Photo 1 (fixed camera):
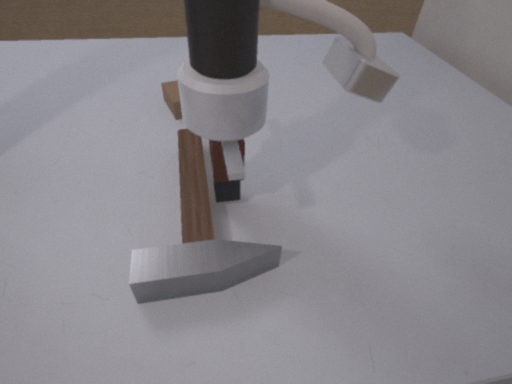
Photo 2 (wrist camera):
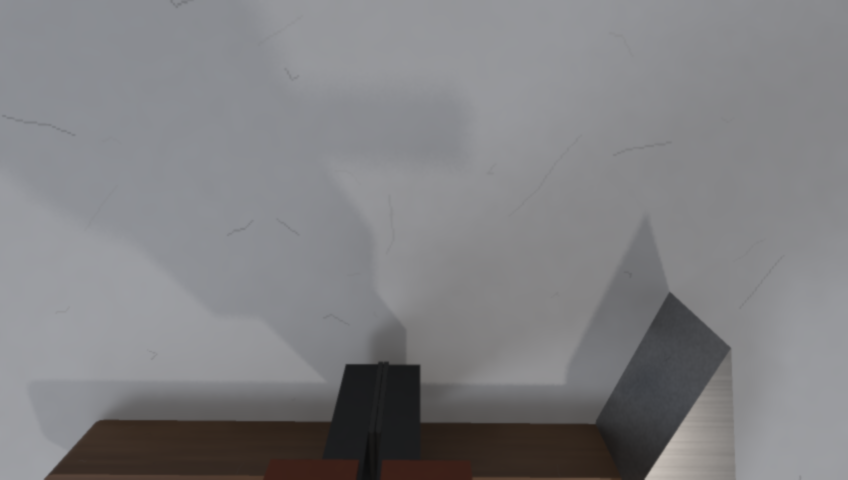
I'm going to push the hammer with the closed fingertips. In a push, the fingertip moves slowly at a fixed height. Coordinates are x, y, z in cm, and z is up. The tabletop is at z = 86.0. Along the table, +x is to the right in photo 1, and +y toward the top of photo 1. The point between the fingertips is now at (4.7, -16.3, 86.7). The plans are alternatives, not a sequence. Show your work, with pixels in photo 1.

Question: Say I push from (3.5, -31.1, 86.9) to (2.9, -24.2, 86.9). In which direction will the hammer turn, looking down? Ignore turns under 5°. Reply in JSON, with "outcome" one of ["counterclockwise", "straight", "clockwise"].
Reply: Center of mass: (195, 258)
Path: (193, 349) to (197, 261)
Looking along the push, its line passes 0.1 cm right of the center of mass.
That leaves almost no lever to turn it.
Answer: {"outcome": "straight"}

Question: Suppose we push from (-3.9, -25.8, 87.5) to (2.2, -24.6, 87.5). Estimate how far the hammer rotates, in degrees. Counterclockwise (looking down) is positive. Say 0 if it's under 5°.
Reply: Center of mass: (195, 258)
Path: (103, 271) to (187, 260)
Looking along the push, its line passes 0.1 cm right of the center of mass.
That leaves almost no lever to turn it.
Answer: 0
